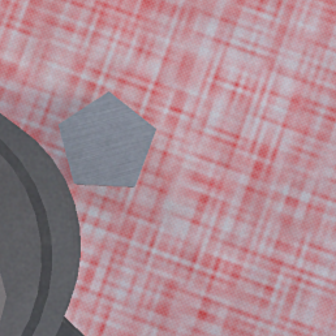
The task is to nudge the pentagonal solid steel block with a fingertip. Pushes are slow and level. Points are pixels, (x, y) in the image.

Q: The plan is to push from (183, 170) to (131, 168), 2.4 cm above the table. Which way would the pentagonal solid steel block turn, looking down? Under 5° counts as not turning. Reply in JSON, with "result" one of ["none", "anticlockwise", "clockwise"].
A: {"result": "clockwise"}
